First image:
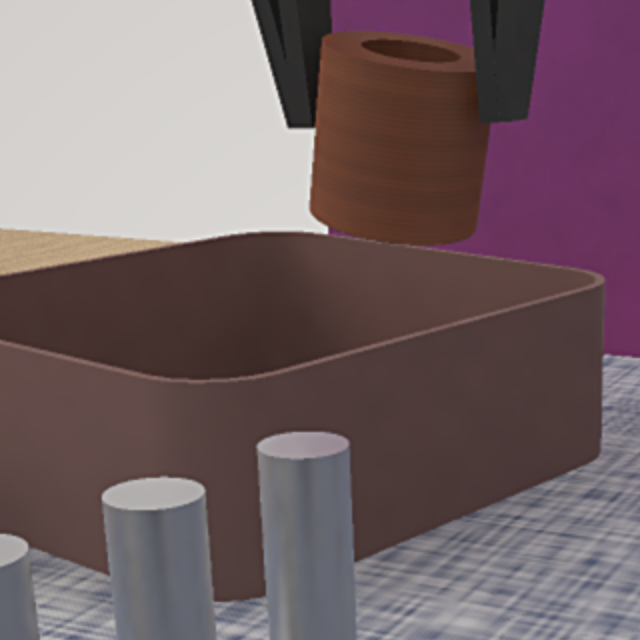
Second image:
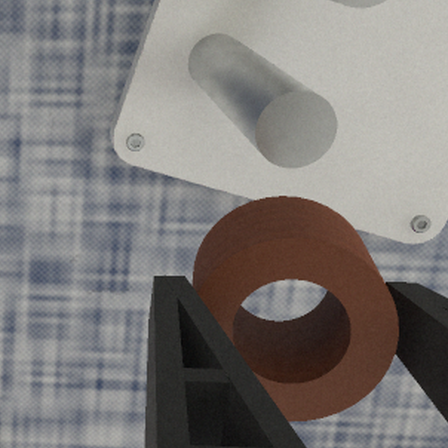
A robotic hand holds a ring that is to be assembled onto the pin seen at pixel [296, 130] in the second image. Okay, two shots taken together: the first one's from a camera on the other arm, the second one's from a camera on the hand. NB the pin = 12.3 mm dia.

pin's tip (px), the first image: (303, 444)
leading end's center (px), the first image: (393, 219)
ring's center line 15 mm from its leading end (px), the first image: (405, 104)
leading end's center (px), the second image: (279, 276)
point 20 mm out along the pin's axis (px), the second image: (333, 162)
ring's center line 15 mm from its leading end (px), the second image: (286, 313)
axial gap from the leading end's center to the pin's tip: 28 mm
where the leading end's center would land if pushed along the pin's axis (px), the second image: (237, 214)
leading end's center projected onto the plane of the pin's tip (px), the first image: (398, 423)
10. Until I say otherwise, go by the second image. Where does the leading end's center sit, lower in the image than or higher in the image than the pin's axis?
lower
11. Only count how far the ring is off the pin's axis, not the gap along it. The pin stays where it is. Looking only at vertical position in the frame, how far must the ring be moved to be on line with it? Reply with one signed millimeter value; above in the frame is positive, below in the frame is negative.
+14 mm
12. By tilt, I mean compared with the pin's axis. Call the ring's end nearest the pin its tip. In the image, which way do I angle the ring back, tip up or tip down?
Tip up
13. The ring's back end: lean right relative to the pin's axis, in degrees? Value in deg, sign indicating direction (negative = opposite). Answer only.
-10
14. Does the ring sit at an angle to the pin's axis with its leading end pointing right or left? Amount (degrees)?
10° right
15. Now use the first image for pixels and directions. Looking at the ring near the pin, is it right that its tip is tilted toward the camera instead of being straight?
No
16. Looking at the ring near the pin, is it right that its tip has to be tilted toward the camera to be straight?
Yes
